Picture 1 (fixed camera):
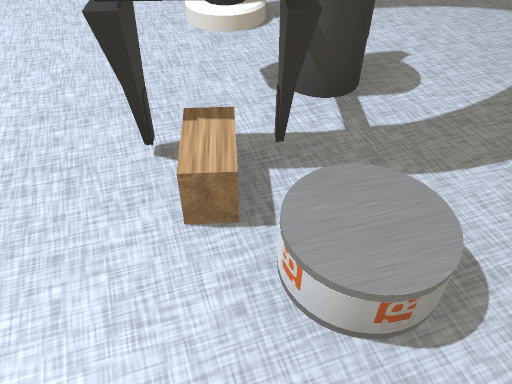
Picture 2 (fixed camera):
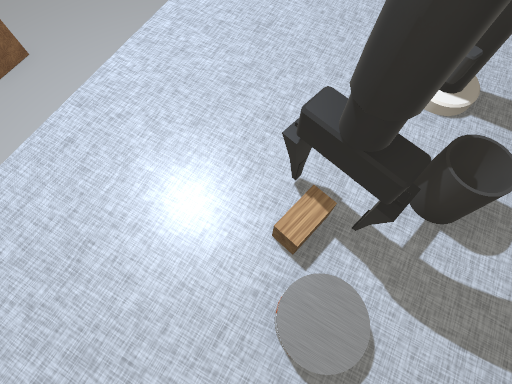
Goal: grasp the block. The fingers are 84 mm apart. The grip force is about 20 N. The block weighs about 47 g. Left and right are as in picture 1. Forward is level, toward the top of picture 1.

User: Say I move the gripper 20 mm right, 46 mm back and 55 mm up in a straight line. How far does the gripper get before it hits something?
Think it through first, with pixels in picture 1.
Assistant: Path of the gripper's tip: [214, 139] to [240, 104]
Height above the table: 8 mm to 63 mm
Nothing is in the way.
Answer: All the way
